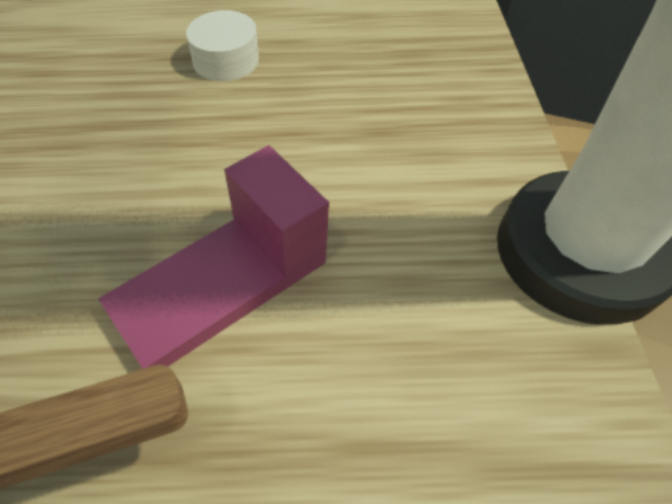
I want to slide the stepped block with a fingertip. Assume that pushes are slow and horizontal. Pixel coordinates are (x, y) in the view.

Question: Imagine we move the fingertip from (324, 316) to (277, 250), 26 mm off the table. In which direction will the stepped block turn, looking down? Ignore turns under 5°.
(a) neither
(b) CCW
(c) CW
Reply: b
